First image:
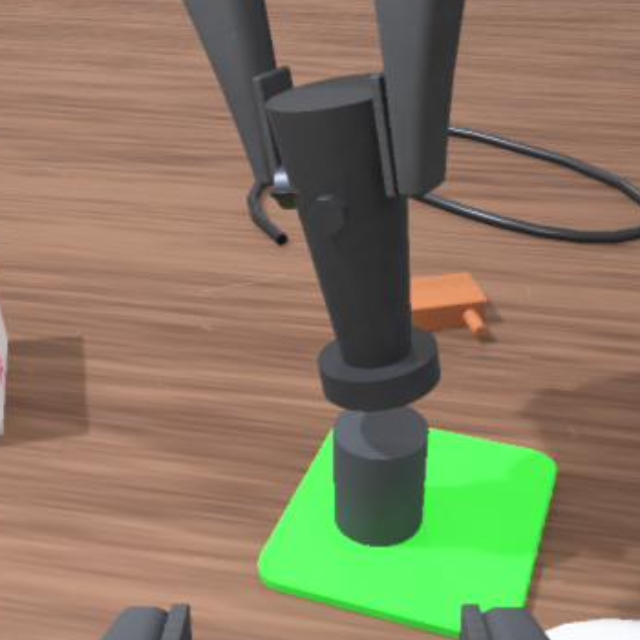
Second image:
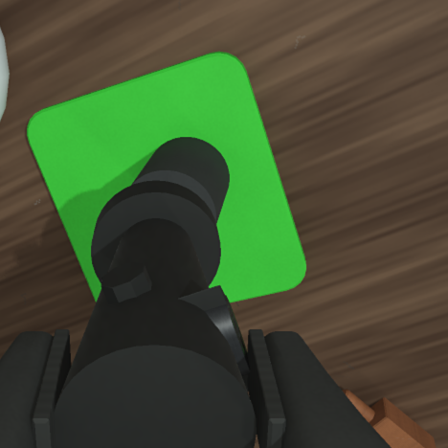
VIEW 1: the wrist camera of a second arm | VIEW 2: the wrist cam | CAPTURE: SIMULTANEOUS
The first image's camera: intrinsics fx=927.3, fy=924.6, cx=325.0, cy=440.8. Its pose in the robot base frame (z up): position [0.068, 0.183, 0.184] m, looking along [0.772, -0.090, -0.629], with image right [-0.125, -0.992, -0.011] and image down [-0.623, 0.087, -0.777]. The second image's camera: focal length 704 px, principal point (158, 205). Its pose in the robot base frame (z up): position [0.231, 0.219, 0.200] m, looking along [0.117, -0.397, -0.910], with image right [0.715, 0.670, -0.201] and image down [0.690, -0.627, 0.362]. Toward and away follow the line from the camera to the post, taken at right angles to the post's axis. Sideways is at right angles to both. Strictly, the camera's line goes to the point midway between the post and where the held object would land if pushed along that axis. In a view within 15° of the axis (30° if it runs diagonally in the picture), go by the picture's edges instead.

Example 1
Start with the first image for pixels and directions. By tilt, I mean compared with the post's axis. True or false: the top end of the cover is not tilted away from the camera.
False
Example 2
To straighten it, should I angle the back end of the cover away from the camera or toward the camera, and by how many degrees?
Toward the camera, 6.3 degrees
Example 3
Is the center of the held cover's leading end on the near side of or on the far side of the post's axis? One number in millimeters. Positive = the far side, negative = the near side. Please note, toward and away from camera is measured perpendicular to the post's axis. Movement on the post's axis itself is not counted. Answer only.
-0.4
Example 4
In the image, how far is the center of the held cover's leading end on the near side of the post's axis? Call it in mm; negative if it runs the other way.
+0.4
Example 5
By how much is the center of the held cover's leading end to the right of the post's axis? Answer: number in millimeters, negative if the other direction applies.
-0.3
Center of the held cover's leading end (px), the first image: (381, 381)
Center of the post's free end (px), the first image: (381, 428)
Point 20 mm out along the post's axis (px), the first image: (383, 366)
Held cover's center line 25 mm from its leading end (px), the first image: (366, 290)
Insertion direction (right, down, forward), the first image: [0.01, 0.78, 0.63]
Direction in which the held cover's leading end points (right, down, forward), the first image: [0.17, 0.83, 0.52]
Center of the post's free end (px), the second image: (168, 216)
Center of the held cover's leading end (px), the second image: (156, 238)
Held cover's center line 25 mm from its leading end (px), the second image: (155, 287)
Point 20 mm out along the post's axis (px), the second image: (152, 248)
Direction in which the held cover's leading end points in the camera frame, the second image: [0.00, -0.36, 0.93]
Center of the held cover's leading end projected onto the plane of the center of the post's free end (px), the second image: (168, 214)
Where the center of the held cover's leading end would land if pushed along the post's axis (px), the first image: (380, 429)
